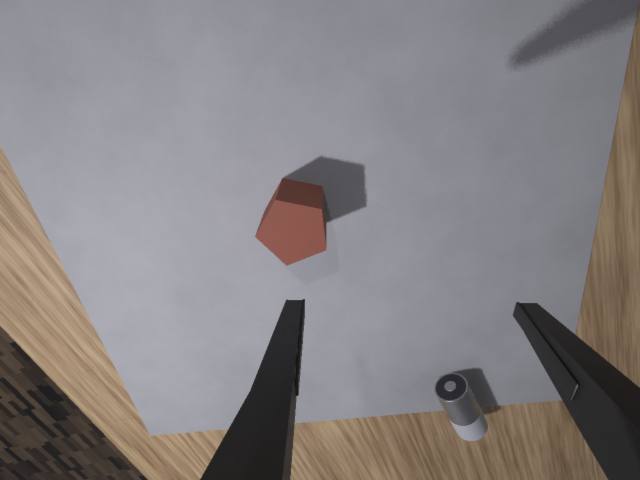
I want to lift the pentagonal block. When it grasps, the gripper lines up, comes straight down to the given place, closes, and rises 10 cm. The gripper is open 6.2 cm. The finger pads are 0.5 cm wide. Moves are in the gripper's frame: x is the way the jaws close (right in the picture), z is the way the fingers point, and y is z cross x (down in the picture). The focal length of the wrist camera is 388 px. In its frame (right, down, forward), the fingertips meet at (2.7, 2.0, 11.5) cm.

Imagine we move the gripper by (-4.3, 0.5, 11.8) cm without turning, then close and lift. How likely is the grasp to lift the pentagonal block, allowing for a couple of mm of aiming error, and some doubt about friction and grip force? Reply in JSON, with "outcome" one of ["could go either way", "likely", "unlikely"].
{"outcome": "could go either way"}

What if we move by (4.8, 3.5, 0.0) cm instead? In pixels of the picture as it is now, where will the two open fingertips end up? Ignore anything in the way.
(449, 391) and (634, 394)

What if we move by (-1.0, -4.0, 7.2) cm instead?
(287, 124) and (436, 125)
